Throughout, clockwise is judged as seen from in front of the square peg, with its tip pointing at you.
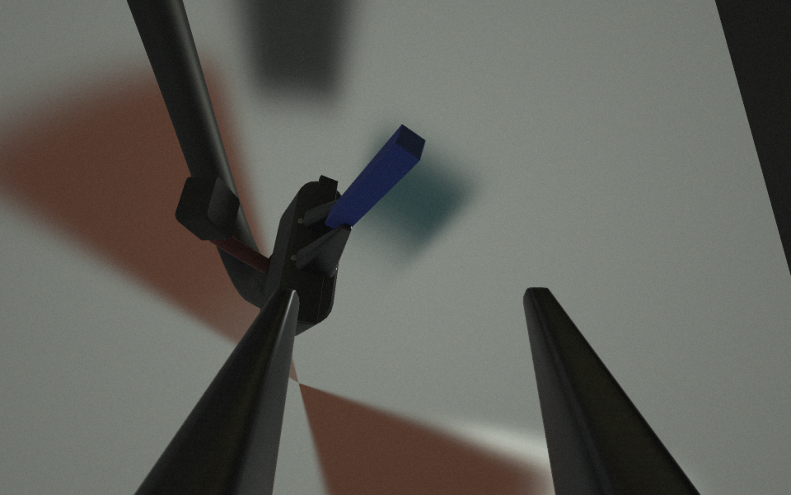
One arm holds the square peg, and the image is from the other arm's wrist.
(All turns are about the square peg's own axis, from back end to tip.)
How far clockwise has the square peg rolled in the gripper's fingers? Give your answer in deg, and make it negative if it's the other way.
12.6
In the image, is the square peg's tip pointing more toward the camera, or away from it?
Toward
